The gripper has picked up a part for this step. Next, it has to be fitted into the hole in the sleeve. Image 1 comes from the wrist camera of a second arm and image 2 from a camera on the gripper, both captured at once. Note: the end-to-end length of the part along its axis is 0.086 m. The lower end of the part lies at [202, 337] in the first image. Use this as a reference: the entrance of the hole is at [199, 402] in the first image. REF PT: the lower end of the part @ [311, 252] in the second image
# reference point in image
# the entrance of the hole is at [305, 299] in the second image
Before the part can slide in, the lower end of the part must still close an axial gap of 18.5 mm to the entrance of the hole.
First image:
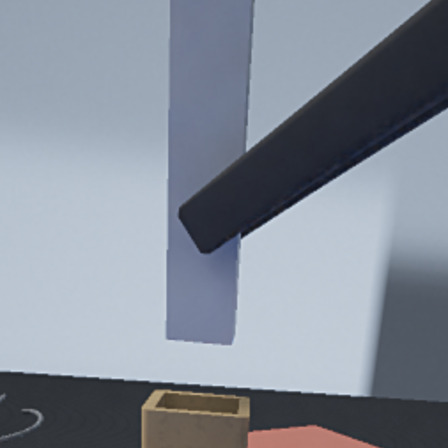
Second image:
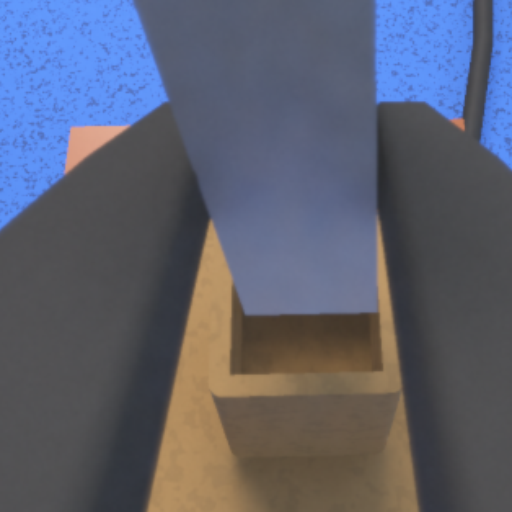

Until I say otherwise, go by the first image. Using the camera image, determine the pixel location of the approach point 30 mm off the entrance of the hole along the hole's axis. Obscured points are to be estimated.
[203, 295]
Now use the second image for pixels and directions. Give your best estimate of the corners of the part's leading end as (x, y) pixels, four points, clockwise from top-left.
[250, 196], [373, 193], [377, 313], [245, 315]
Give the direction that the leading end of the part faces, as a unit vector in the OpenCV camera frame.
[0.06, 0.55, 0.84]
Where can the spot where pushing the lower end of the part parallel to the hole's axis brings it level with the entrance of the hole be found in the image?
[311, 298]
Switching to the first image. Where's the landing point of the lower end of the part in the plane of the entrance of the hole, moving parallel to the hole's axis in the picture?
[199, 402]
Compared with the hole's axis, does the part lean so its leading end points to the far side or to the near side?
far side
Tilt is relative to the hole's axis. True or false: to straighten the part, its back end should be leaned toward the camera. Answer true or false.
false
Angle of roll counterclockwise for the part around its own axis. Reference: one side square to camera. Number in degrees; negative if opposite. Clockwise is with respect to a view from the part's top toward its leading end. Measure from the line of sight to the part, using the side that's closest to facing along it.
-5.1
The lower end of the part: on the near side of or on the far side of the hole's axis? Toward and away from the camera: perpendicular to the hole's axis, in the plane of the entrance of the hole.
far side
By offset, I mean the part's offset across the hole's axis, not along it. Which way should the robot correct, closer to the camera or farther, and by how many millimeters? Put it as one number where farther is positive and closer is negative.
-1 mm
